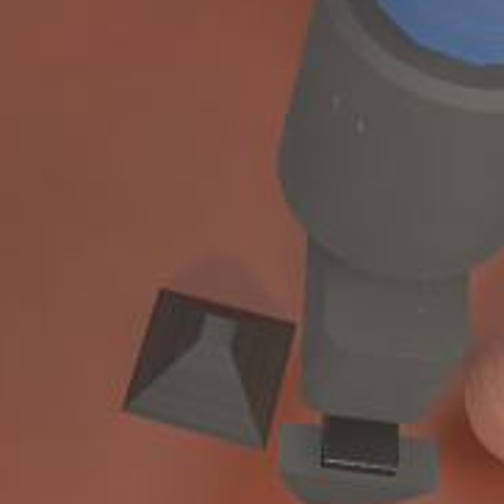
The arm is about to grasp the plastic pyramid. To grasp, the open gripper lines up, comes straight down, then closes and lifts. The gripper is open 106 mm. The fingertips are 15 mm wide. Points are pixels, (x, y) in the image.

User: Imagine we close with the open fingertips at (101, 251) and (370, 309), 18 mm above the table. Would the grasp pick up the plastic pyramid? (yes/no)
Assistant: no
